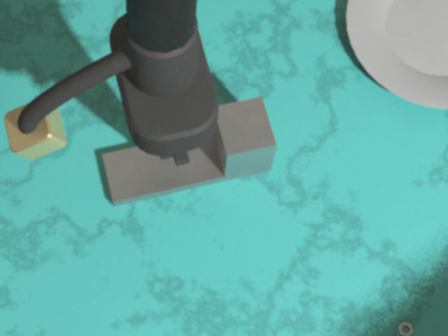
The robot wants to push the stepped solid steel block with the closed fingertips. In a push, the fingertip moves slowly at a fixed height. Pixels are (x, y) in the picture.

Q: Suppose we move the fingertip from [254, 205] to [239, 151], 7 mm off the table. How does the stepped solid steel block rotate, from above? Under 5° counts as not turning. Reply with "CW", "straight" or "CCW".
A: CCW

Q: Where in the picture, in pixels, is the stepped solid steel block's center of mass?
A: [218, 148]
